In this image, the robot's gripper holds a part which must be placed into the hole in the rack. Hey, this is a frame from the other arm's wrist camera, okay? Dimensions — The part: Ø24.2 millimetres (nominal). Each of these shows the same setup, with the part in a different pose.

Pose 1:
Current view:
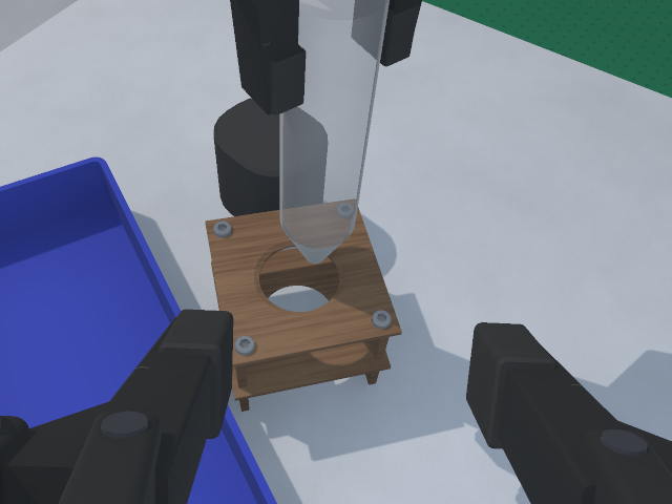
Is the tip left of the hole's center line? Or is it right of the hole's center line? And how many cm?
0.48 cm right
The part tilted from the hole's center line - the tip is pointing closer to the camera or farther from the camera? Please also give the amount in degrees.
0.3 deg farther
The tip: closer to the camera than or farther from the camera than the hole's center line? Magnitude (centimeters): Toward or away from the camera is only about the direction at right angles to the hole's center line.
0.75 cm farther
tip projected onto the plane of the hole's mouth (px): (314,258)
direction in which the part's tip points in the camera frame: [-0.07, 0.59, 0.81]

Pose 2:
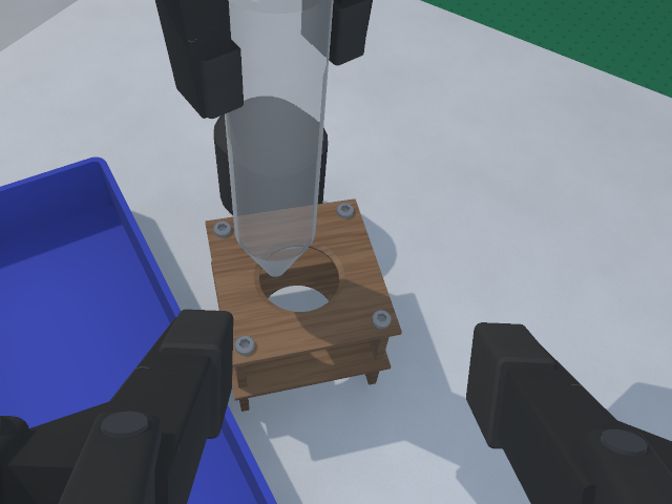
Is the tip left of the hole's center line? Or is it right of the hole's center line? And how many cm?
0.80 cm left
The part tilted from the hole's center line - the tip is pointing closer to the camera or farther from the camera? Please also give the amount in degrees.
0.0 deg
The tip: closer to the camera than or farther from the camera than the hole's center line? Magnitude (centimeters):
0.34 cm closer
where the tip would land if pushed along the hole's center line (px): (275,283)
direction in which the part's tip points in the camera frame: [-0.07, 0.59, 0.80]

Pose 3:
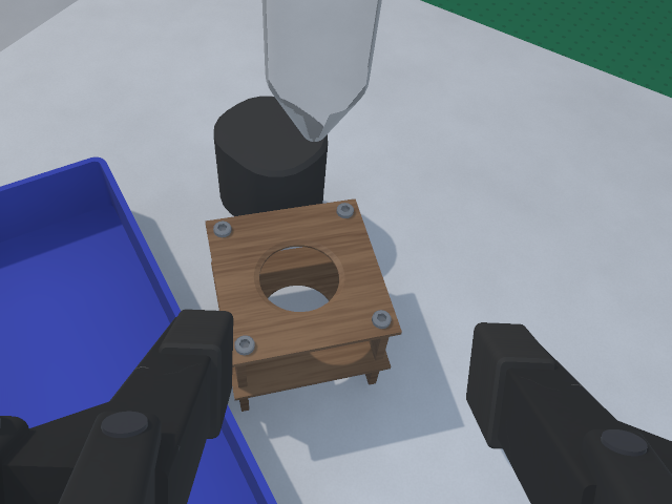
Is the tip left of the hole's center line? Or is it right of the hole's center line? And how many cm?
0.20 cm right
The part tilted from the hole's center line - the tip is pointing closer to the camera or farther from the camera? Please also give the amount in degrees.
8.1 deg farther
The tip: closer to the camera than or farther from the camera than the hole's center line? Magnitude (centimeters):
0.16 cm farther
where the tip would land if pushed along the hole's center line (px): (305,272)
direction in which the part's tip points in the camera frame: [-0.07, 0.47, 0.88]

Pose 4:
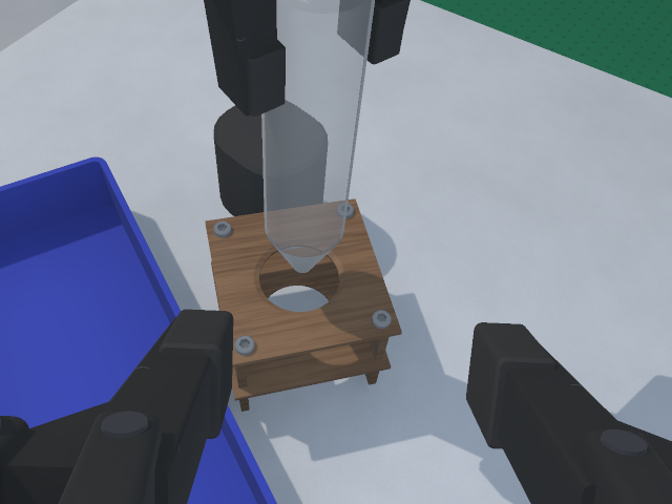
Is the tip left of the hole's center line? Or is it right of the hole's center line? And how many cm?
0.08 cm right
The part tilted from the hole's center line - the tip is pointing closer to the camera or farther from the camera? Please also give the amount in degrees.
0.0 deg
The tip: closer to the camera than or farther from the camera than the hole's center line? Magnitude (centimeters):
0.10 cm closer
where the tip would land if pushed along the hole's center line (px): (301,278)
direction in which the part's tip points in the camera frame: [-0.07, 0.59, 0.80]

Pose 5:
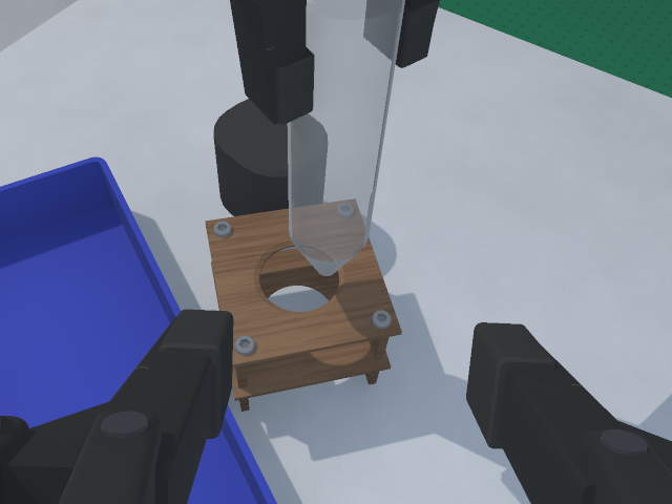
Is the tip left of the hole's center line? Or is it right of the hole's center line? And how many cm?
0.88 cm right
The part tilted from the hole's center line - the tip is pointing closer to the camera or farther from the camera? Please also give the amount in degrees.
0.9 deg farther
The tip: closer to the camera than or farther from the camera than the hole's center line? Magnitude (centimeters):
0.26 cm closer
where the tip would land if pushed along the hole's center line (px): (324,284)
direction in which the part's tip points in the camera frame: [-0.05, 0.58, 0.81]
